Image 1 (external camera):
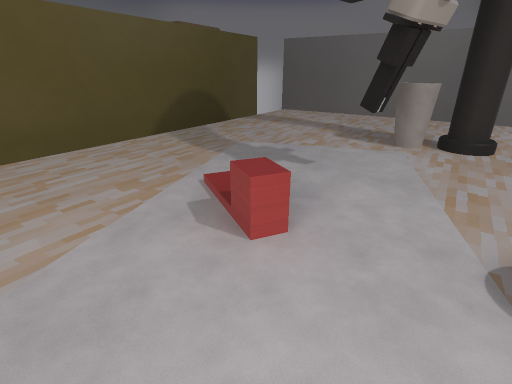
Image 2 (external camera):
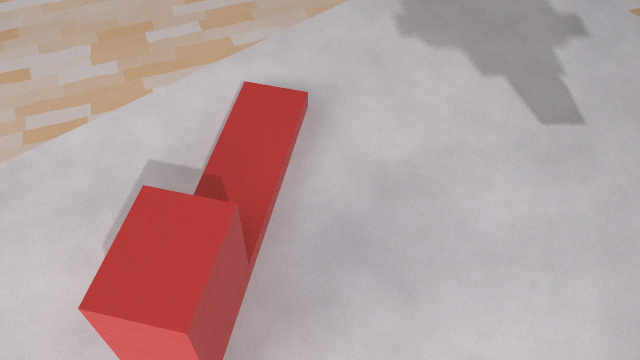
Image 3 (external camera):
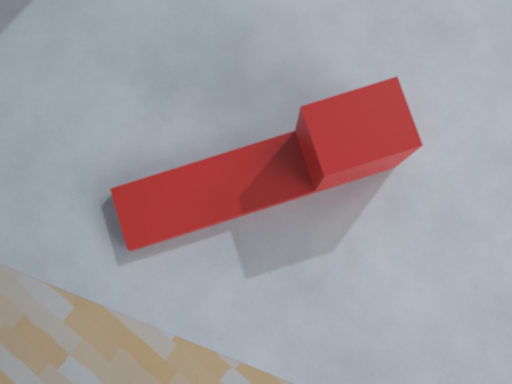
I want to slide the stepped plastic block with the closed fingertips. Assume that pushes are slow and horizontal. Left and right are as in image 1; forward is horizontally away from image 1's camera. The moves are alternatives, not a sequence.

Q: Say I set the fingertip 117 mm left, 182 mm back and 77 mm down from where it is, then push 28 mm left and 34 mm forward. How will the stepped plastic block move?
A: It slides along with almost no turn.

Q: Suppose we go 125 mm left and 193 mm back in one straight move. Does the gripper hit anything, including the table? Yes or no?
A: No
